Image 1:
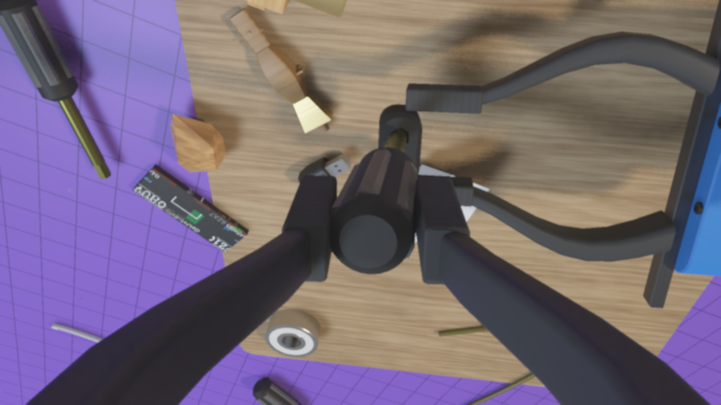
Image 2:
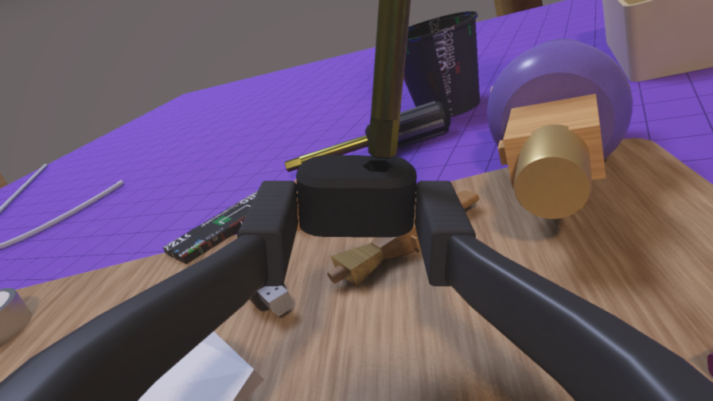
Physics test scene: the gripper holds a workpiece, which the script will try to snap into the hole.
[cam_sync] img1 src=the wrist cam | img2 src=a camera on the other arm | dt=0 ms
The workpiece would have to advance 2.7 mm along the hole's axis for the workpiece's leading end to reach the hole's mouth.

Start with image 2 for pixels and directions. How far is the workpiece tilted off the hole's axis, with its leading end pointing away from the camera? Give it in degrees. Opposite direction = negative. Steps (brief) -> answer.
Leading end at (382, 155)
30 mm back along its center line: (392, 31)
If it were straight, that would be at (384, 33)
The difference has a component of 2.6 px farther from the camera
At about 0.86 px/mm, that's 2.6 / 0.86 = 3.0 mm
Its back end leans asin(3.0 / 30) = 6° that way, so its leading end points closer to the camera
=> -6
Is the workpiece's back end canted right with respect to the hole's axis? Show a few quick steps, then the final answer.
Leading end at (382, 155)
30 mm back along its center line: (392, 31)
If it were straight, that would be at (384, 33)
The difference has a component of 7.5 px right
At about 4.37 px/mm, that's 7.5 / 4.37 = 1.7 mm
Its back end leans asin(1.7 / 30) = 3° that way, so its leading end points left
=> Yes
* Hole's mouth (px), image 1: (400, 137)
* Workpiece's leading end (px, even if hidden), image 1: (398, 137)
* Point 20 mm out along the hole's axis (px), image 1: (402, 152)
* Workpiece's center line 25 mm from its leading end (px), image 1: (393, 152)
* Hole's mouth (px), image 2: (378, 166)
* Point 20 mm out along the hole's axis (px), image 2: (379, 89)
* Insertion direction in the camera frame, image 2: [0.00, 0.88, 0.48]
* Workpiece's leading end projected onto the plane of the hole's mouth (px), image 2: (381, 164)
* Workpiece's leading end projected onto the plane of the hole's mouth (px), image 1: (398, 135)
